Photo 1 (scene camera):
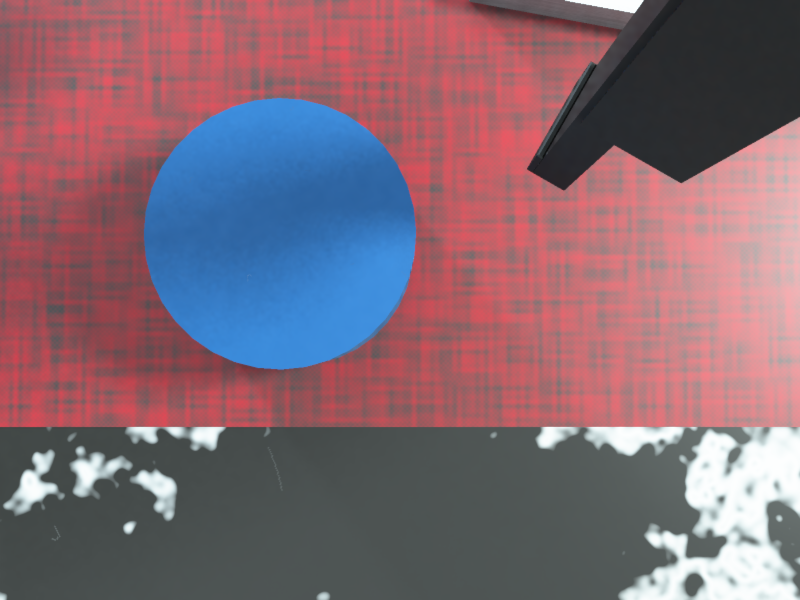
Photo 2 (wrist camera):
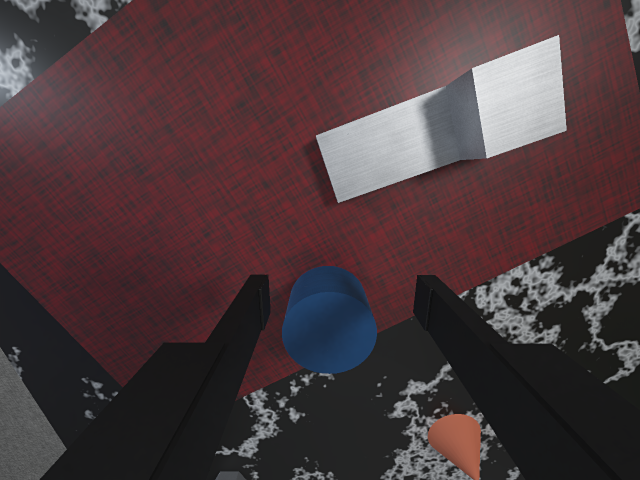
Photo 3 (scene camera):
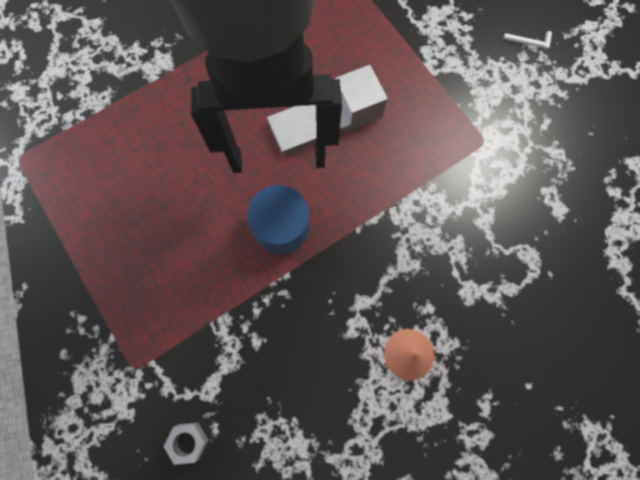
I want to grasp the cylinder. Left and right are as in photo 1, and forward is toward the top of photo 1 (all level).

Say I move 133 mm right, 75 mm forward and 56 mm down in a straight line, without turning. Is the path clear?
No.
